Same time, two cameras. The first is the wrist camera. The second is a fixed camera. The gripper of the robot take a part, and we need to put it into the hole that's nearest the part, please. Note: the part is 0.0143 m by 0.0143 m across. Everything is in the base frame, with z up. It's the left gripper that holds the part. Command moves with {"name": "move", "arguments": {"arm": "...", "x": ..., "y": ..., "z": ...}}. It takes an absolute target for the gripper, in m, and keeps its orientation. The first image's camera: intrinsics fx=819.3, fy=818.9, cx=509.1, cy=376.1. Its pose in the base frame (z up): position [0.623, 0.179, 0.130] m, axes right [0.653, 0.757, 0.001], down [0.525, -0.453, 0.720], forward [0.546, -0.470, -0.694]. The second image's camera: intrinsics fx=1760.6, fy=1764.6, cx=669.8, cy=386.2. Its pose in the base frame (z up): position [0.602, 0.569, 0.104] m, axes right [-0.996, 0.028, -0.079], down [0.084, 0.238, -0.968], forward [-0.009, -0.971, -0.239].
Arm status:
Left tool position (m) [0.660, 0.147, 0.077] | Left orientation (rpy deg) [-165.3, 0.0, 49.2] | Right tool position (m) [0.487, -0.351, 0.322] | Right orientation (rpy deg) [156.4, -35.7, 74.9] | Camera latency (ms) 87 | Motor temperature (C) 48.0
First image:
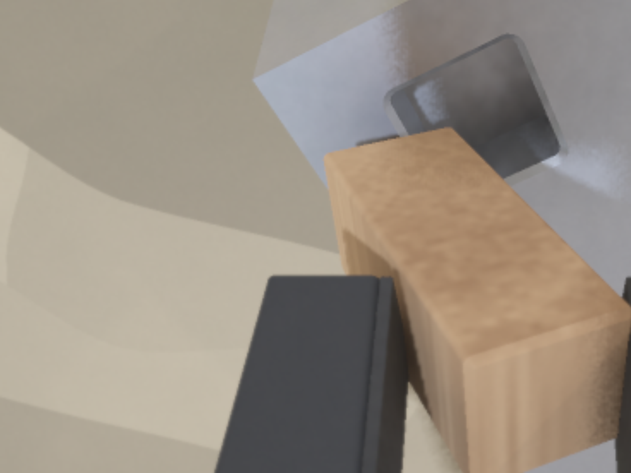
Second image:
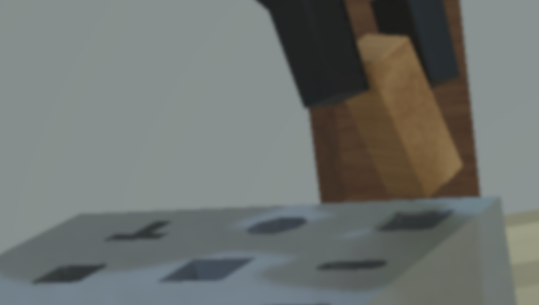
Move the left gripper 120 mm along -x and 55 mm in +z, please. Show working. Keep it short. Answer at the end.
Now at [0.660, 0.147, 0.077]
Move by [-0.120, 0.000, 0.055]
x: 0.660 - 0.120 = 0.540
y: 0.147 + 0.000 = 0.147
z: 0.077 + 0.055 = 0.132
Answer: {"name": "move", "arguments": {"arm": "left", "x": 0.540, "y": 0.147, "z": 0.132}}

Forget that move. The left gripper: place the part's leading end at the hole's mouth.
{"name": "move", "arguments": {"arm": "left", "x": 0.663, "y": 0.156, "z": 0.069}}
